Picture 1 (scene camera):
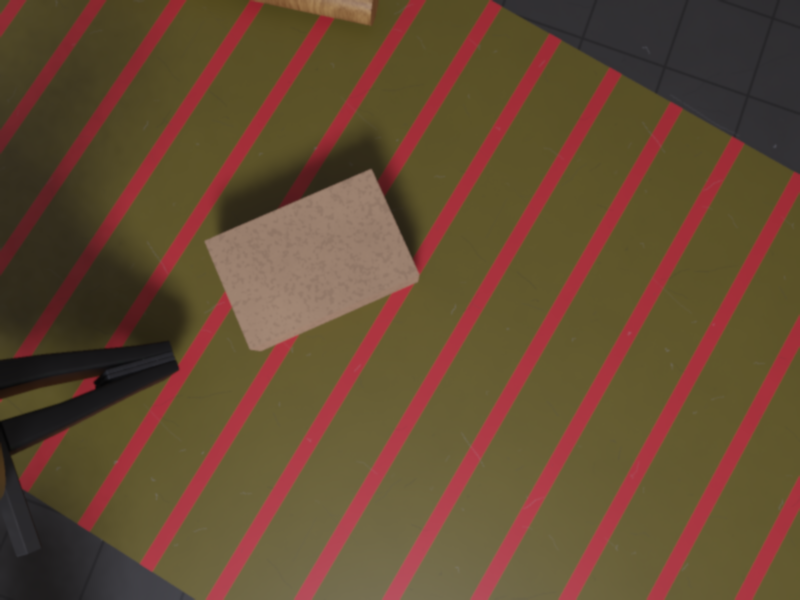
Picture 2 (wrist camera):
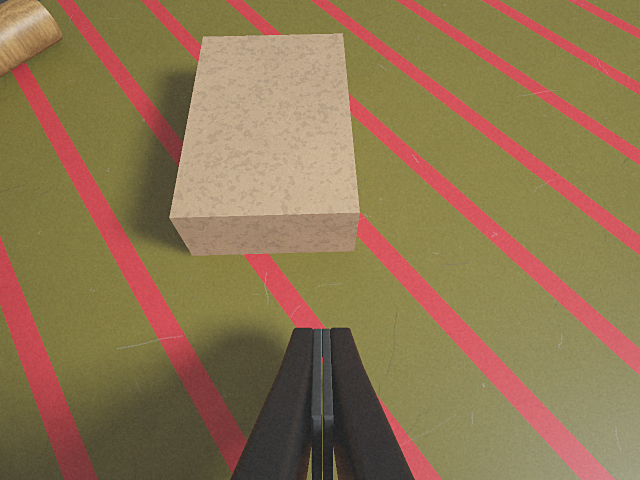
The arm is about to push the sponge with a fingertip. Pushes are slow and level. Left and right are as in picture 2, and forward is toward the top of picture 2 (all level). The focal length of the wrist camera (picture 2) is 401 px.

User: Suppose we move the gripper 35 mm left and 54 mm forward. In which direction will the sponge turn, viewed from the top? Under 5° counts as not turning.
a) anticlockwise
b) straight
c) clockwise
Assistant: c

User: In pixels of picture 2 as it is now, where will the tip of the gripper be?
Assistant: (223, 206)

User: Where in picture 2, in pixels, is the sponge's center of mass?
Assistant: (273, 136)

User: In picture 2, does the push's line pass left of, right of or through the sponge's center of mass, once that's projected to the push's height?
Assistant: Left of it
